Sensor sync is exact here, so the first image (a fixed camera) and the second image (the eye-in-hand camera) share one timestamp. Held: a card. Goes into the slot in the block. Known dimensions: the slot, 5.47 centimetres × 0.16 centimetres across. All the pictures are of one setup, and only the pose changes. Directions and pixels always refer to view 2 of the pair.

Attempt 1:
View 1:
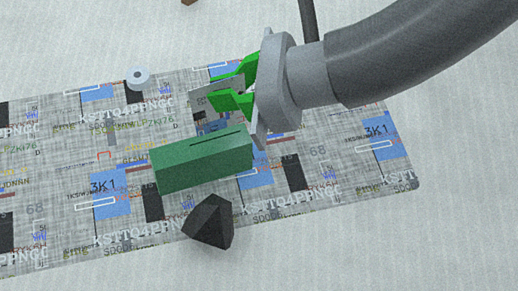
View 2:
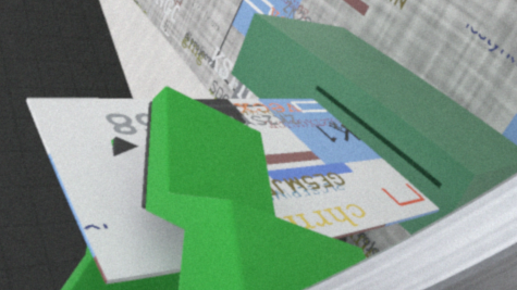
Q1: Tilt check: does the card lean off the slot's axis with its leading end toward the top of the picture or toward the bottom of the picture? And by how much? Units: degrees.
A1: 0°
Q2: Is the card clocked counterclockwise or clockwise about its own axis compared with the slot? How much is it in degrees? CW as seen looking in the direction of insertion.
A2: 0°
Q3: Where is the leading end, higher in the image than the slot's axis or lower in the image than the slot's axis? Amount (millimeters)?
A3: Lower, 4.8 mm
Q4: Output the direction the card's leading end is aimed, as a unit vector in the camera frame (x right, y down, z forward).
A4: [0.85, 0.01, 0.52]
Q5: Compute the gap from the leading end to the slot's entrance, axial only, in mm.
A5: 12.7 mm

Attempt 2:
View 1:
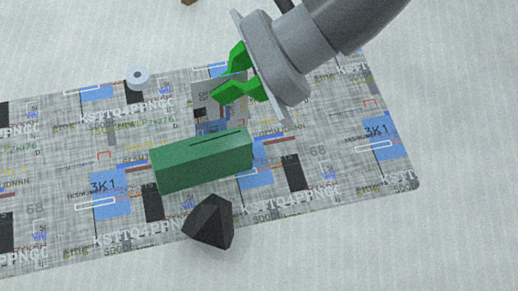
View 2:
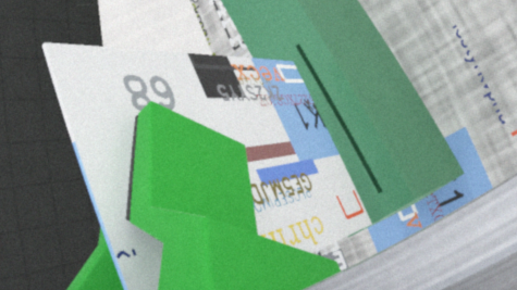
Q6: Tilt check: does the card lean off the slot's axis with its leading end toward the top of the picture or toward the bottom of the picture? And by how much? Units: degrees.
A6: 0°
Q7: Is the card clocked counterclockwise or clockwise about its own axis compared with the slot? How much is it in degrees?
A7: Clockwise, 3°
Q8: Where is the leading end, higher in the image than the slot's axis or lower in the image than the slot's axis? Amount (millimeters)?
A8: Lower, 7.2 mm
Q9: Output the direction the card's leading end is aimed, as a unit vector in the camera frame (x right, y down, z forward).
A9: [0.68, 0.01, 0.73]
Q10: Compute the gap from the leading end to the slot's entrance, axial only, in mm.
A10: 10.9 mm

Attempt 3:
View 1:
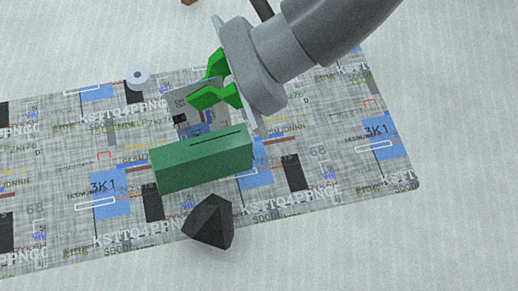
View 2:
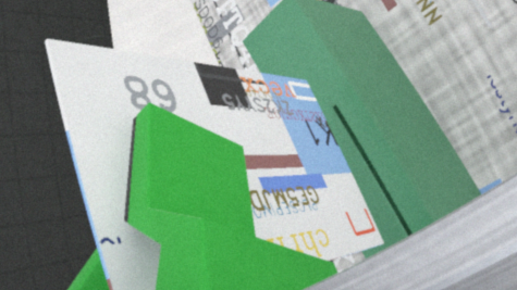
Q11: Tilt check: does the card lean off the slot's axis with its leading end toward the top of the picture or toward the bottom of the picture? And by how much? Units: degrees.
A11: Down, 5°
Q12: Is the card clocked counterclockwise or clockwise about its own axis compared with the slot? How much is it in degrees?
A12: Clockwise, 2°
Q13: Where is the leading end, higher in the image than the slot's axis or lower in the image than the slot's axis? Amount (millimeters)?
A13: Higher, 8.5 mm
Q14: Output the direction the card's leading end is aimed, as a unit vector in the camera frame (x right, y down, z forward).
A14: [0.74, 0.09, 0.67]
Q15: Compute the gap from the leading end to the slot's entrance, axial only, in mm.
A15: 13.1 mm

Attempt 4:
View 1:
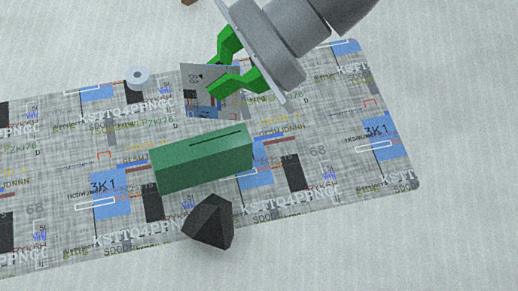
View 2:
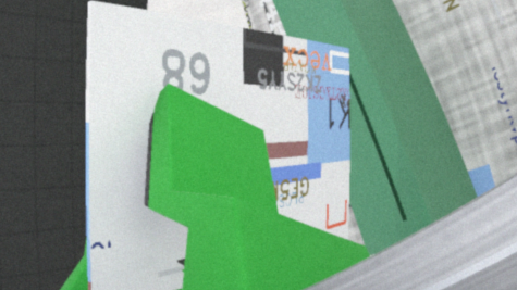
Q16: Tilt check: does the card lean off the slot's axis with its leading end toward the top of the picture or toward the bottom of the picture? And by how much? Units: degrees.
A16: 0°
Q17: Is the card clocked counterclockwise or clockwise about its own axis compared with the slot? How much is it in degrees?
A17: Clockwise, 24°
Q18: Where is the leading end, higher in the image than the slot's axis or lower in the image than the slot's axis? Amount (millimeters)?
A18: Higher, 0.8 mm
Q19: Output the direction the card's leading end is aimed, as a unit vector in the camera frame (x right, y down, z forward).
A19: [0.72, 0.05, 0.69]
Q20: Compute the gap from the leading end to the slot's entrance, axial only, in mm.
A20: 27.4 mm

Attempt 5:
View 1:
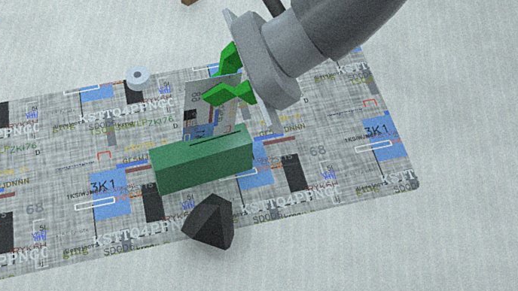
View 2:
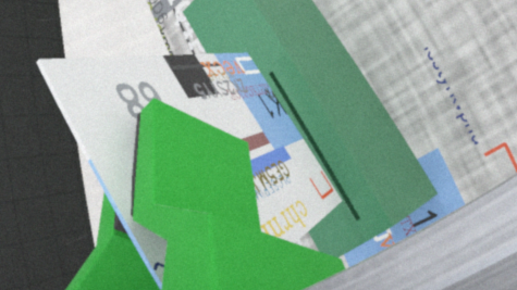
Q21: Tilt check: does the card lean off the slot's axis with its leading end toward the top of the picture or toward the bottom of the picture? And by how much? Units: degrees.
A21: Up, 5°
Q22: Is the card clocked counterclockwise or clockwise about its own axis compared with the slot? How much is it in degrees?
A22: Clockwise, 2°
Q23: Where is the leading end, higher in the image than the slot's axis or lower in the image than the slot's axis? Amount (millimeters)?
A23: Higher, 6.4 mm
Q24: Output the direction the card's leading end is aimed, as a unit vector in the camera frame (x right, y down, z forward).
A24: [0.52, -0.06, 0.85]
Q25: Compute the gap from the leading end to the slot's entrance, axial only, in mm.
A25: 6.0 mm
